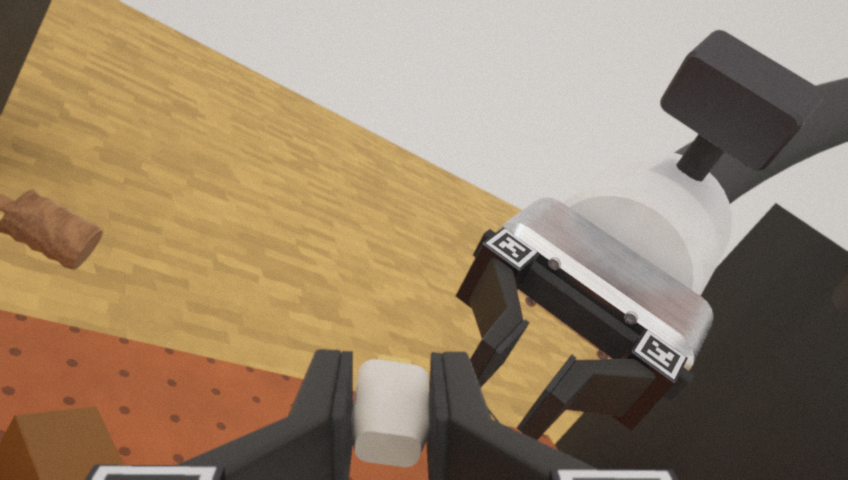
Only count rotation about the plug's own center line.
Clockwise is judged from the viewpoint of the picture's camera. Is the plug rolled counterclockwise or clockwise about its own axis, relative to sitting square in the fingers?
clockwise
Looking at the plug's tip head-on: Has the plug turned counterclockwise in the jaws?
yes
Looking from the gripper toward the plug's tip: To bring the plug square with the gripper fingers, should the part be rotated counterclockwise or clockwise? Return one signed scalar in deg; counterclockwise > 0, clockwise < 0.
7
